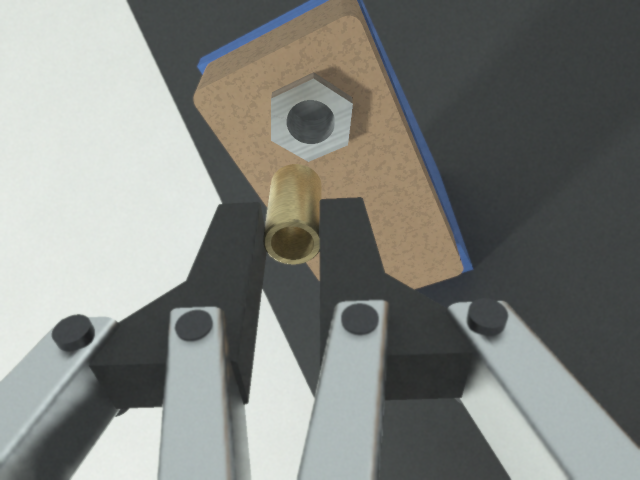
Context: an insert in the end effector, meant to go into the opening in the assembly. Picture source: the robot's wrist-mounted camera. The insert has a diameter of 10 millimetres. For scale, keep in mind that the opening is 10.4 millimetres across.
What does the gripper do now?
Tilt the insert's rear end 2° to the far side, pivoting on its tip. Move the insert 2 mm right and 5 mm to the near side. Then guide it straight in.
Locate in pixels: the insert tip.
(296, 186)
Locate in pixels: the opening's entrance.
(310, 122)
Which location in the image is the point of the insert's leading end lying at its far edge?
(295, 206)
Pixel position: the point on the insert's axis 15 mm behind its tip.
(293, 233)
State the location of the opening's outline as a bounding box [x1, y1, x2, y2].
[286, 100, 335, 144]
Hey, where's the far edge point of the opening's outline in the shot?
(309, 144)
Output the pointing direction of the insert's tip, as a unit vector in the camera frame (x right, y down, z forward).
[0.00, -0.64, 0.77]
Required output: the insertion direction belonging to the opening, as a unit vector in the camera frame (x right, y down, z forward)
[0.00, -0.67, 0.75]
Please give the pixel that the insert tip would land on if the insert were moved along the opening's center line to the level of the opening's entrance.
(298, 143)
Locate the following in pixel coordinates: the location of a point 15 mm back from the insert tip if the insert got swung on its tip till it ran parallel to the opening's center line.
(293, 236)
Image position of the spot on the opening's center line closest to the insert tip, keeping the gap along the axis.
(309, 164)
